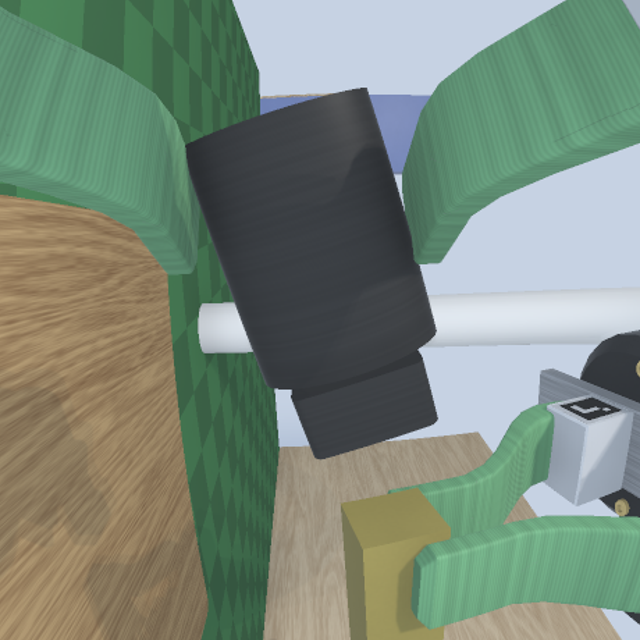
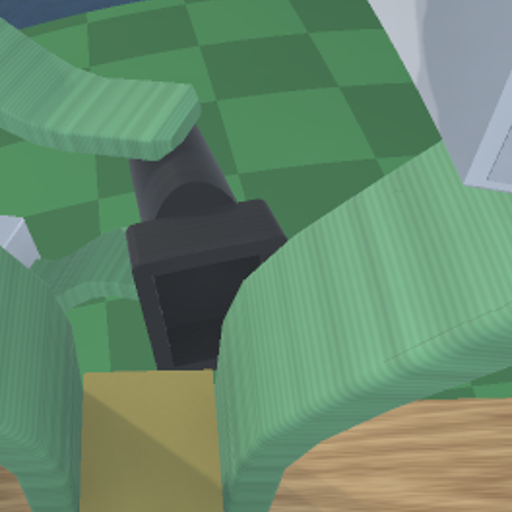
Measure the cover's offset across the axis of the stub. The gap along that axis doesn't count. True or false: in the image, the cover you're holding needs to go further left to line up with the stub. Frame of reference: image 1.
False
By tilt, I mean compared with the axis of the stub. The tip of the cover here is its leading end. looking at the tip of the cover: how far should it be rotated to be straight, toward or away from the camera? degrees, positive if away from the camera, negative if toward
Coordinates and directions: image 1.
-9°
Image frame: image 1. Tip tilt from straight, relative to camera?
9° away from the camera.
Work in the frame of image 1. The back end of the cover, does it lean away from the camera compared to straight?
No
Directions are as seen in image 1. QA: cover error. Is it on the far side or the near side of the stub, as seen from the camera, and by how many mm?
Far side, 9.4 mm
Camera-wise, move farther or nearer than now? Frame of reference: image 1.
Nearer
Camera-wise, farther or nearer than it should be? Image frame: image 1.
Farther
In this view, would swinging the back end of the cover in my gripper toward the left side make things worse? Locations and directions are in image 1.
Yes
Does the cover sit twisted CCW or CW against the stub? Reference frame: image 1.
It sits twisted 10° CW.
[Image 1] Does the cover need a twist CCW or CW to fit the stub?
It needs a 10° twist CCW.
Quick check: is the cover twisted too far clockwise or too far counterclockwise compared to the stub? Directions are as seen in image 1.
clockwise
